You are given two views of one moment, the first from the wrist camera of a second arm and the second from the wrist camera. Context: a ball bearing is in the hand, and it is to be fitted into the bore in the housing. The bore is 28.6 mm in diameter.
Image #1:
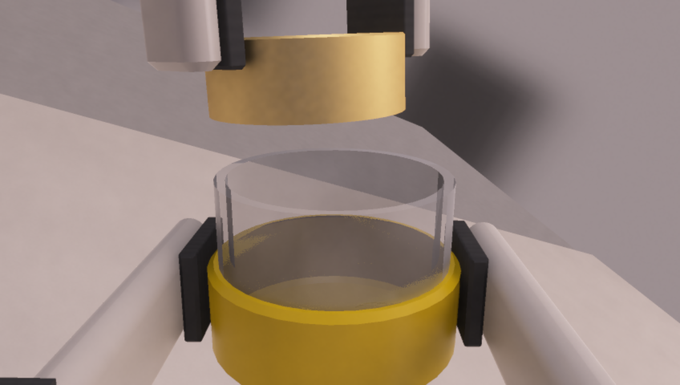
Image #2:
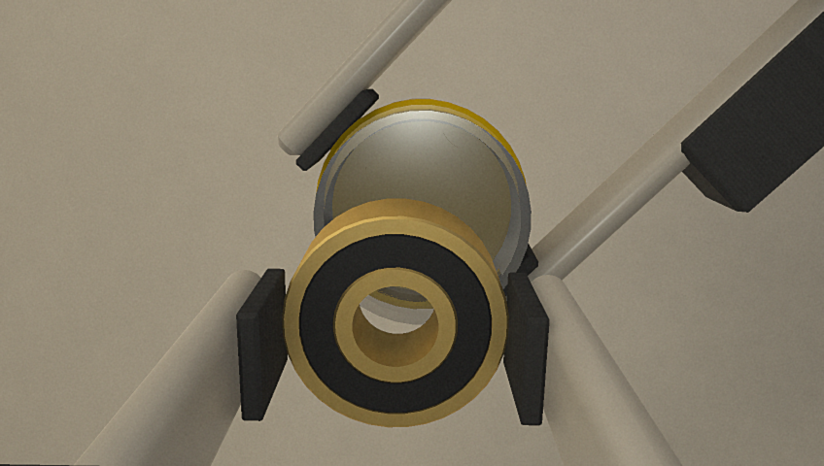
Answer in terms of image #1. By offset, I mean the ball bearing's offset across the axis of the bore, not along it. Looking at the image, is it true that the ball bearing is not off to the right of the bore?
Yes
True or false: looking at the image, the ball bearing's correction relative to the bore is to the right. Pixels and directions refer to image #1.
True
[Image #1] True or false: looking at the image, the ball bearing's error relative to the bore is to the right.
False
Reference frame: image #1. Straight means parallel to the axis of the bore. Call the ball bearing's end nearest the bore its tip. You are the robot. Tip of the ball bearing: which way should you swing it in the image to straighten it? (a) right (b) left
b
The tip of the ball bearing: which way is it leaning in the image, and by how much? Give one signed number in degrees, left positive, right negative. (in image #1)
-2°
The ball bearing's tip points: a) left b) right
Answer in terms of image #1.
b
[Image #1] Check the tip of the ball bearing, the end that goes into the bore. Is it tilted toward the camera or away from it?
Toward the camera
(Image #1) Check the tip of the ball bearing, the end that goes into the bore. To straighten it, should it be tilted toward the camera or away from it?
Away from it
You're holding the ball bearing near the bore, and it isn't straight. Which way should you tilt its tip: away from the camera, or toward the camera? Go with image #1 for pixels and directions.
away
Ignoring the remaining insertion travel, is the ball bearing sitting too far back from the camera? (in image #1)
Yes.
